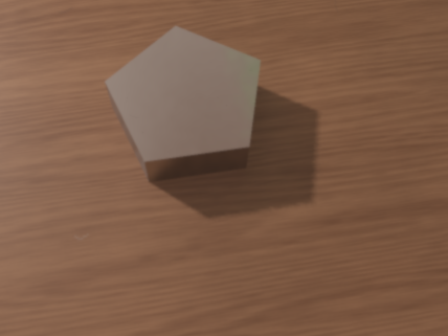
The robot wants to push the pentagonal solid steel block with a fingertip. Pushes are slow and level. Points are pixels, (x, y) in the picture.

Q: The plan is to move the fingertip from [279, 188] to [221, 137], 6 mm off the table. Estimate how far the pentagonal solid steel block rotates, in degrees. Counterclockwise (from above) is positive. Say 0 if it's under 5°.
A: 0
